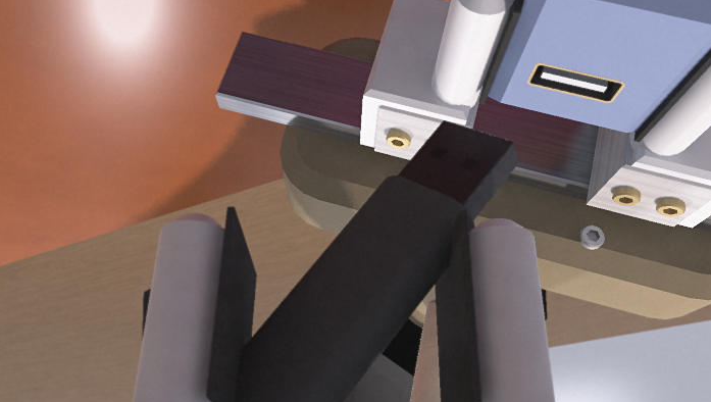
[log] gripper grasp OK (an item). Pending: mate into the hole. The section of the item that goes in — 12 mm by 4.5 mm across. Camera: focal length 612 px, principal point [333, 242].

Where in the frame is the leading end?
[480, 140]
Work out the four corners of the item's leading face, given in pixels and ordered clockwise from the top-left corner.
[443, 118], [514, 140], [520, 162], [451, 139]
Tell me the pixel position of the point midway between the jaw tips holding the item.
[346, 245]
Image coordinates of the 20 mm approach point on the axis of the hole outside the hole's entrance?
[552, 202]
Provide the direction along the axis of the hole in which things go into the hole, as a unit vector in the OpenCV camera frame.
[0.28, -0.91, 0.31]
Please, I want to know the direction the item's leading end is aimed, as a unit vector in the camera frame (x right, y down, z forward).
[0.63, -0.75, 0.23]
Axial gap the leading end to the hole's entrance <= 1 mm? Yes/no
no
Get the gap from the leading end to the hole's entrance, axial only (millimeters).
14.0
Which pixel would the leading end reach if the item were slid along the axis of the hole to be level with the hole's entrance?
[500, 59]
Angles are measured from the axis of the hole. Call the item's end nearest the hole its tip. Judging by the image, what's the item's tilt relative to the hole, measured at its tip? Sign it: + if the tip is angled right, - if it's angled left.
22°
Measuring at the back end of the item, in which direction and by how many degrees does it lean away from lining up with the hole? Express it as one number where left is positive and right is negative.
+22°
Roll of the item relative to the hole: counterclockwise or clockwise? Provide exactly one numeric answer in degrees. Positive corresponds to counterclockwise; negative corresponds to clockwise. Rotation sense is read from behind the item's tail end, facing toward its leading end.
28
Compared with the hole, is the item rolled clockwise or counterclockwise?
counterclockwise
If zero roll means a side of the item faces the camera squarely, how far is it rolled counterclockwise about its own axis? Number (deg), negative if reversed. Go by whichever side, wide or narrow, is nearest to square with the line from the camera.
36
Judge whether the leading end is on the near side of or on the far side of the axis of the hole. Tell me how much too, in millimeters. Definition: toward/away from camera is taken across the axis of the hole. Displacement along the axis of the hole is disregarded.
3.3 mm to the near side
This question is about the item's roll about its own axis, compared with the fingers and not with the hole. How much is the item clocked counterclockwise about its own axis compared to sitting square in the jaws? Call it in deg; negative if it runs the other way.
29
